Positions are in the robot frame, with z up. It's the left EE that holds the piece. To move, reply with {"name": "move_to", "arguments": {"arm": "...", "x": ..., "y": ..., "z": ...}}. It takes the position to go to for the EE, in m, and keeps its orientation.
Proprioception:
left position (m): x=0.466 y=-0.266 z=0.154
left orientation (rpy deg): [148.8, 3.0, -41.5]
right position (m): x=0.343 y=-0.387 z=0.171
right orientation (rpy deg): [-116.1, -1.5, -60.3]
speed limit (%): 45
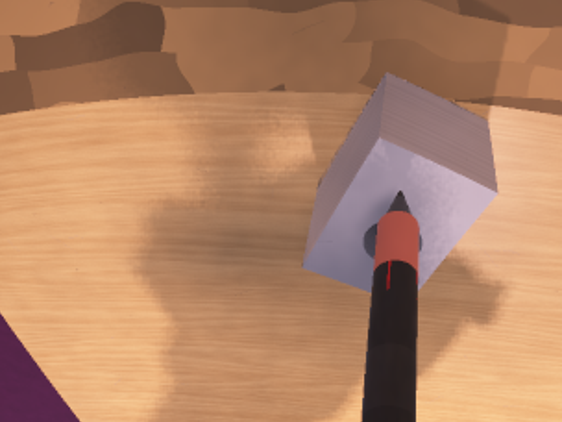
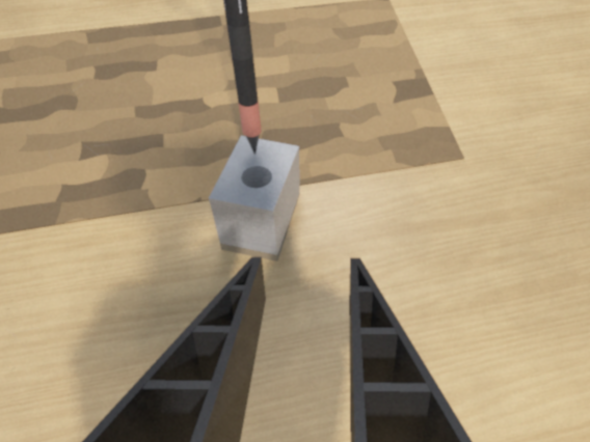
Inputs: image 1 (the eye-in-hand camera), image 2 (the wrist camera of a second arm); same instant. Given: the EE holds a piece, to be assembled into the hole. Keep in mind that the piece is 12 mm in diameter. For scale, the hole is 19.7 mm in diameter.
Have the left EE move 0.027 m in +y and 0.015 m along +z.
{"name": "move_to", "arguments": {"arm": "left", "x": 0.466, "y": -0.239, "z": 0.169}}

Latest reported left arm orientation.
[148.8, 3.0, -41.5]
